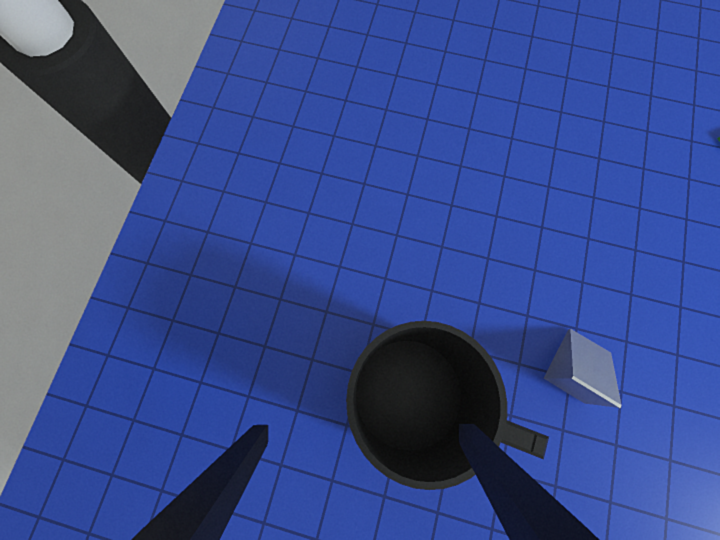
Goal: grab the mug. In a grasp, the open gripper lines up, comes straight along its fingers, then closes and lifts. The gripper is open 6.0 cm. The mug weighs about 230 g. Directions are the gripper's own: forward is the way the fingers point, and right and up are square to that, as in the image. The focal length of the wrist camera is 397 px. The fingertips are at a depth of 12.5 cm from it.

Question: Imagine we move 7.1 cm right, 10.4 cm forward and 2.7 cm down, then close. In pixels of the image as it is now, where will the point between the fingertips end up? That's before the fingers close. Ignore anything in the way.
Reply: (487, 405)

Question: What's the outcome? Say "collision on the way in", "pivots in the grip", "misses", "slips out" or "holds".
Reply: holds
